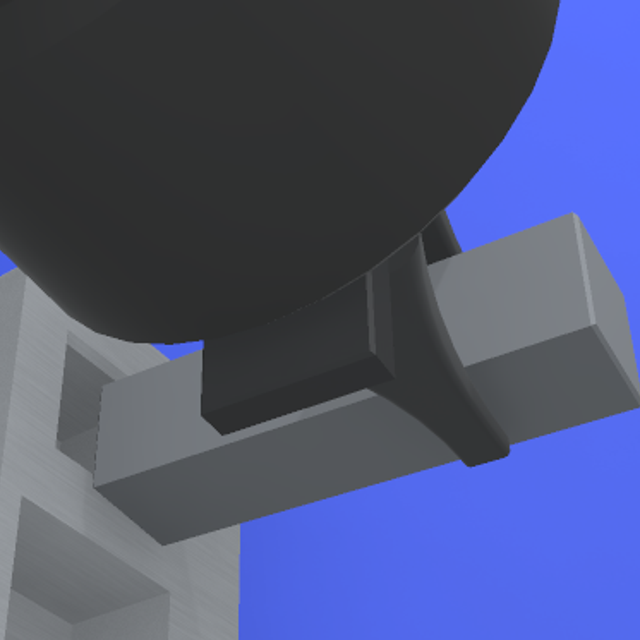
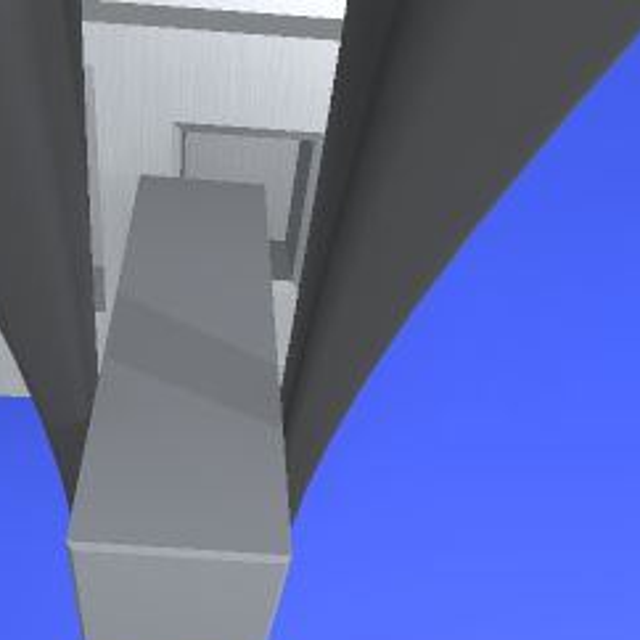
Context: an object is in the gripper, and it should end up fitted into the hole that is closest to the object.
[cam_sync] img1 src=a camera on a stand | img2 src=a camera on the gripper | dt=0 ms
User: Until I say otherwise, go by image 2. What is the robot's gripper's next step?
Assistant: Swing the object's back end 6° toward the viewer, pivoting on its tip. Move the object 8.0 mm to the right and 4.6 mm toward the viewer. Then slide it straight in.
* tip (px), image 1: (129, 467)
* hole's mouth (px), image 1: (109, 422)
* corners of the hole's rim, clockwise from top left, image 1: (72, 340), (152, 401), (146, 504), (62, 445)
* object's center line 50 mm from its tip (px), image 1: (379, 385)
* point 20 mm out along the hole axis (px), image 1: (195, 384)
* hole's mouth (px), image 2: (241, 214)
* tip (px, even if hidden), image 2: (198, 243)
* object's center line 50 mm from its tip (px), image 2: (188, 405)
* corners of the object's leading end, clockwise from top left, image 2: (143, 177), (260, 186), (245, 301), (144, 293)
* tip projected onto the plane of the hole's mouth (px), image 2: (198, 241)
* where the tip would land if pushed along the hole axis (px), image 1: (124, 469)
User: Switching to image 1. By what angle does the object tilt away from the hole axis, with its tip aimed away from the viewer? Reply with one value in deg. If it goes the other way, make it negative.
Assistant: -4
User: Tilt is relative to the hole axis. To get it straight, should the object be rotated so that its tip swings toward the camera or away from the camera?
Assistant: Away from the camera
